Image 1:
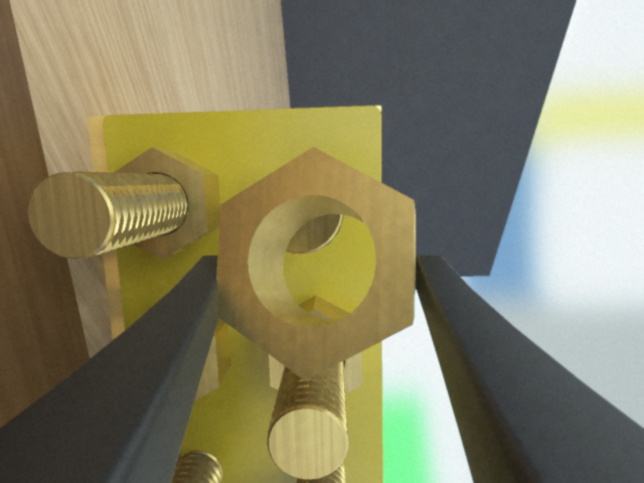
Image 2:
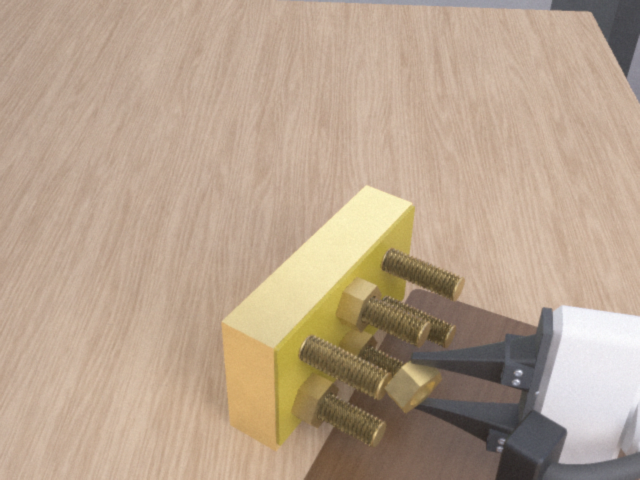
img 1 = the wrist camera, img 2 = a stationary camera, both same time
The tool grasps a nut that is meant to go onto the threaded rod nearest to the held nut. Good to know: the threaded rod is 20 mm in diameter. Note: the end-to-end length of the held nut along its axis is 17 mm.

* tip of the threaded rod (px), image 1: [298, 210]
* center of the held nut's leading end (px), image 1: [332, 265]
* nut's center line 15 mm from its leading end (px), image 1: [312, 260]
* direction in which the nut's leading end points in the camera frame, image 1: [0.24, 0.11, 0.96]
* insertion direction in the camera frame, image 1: [0.03, -0.15, 0.99]
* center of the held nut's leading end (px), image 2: [404, 374]
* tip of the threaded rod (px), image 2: [384, 386]
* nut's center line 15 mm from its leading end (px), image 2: [420, 391]
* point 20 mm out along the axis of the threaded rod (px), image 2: [412, 400]
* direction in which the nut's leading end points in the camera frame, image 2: [-0.64, -0.64, 0.43]
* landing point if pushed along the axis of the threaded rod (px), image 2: [393, 368]
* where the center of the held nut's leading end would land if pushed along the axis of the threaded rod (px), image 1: [332, 258]

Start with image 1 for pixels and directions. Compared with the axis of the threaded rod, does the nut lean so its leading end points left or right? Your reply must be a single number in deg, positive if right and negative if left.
13

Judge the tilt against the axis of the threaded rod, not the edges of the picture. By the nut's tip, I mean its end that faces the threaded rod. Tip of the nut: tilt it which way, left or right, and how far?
13° to the left

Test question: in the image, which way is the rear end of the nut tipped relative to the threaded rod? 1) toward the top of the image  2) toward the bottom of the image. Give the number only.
1

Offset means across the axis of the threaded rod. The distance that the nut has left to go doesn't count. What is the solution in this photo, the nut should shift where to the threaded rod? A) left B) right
A

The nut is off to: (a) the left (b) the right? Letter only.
b

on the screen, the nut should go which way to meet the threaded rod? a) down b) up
b

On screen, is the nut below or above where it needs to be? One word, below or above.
below

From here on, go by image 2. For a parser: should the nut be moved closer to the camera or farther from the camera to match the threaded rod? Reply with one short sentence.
It should be moved closer to the camera.

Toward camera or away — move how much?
1.1 mm toward the camera.

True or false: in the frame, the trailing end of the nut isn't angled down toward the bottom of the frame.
False
